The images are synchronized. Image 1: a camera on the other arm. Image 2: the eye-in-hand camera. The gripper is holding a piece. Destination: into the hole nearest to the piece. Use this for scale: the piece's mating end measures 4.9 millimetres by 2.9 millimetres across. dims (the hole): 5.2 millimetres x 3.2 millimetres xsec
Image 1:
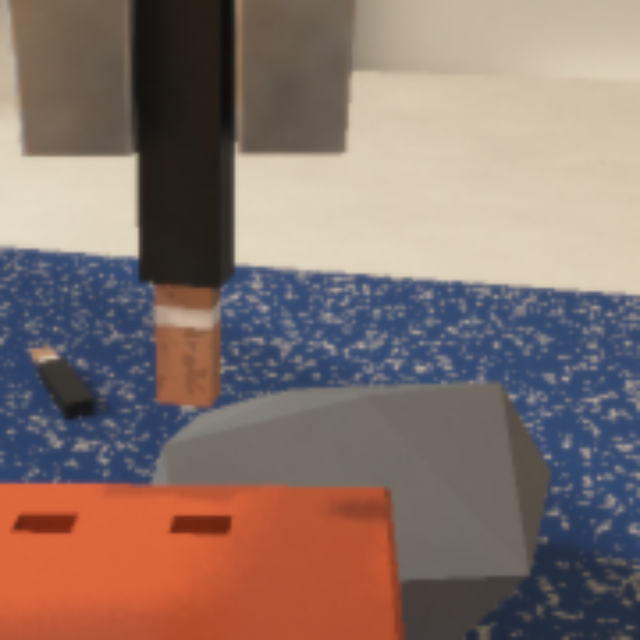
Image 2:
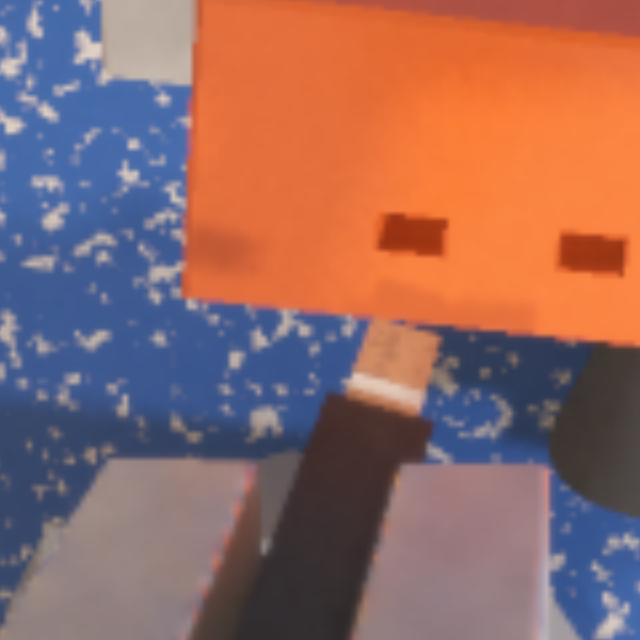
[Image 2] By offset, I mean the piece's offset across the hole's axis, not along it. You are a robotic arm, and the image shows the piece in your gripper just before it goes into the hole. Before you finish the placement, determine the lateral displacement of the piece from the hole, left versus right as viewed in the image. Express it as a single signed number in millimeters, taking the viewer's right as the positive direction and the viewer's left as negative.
+1.7 mm
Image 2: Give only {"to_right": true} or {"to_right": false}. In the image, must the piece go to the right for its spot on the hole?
{"to_right": false}
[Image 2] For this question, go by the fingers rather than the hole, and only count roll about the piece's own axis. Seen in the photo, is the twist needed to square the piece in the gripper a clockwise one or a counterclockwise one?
It's a counterclockwise twist.
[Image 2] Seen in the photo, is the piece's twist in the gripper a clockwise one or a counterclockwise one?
It's a clockwise twist.
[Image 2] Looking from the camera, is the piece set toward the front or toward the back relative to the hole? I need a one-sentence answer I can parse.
It is set toward the back.
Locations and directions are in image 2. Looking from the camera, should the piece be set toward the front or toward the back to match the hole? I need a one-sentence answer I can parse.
It should be set toward the front.
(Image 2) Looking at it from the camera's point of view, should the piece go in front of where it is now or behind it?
front
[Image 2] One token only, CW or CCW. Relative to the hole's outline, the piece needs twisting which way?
CCW
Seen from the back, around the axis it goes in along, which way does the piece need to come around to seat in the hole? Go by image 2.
Counterclockwise
